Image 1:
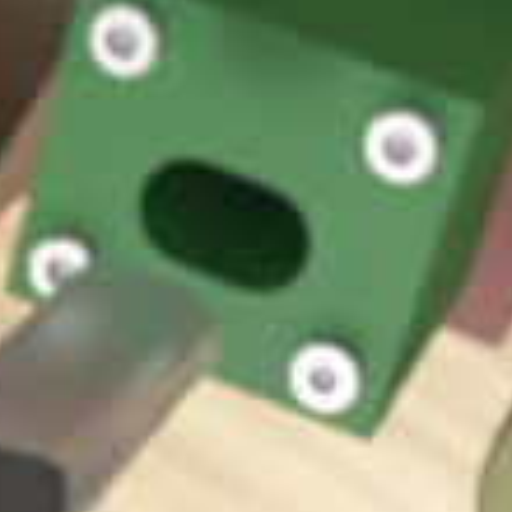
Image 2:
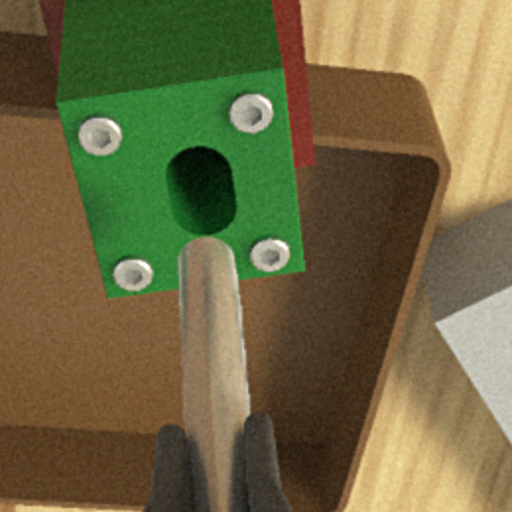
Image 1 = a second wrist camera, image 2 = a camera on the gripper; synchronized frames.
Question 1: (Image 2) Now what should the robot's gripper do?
It's lined up and straight, so slide it straight in.
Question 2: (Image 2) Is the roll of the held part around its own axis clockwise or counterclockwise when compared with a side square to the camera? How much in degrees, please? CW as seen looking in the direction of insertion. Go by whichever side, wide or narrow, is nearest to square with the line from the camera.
5.4° counterclockwise
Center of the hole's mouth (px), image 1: x=223, y=225
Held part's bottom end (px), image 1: x=155, y=302
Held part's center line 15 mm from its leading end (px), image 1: x=91, y=372
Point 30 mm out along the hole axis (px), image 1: x=106, y=353
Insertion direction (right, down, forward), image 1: [0.33, -0.35, 0.88]
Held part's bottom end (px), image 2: x=208, y=260
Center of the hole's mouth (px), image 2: x=201, y=192
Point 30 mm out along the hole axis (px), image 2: x=209, y=311
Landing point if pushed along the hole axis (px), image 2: x=203, y=191
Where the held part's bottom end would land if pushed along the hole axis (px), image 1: x=223, y=228
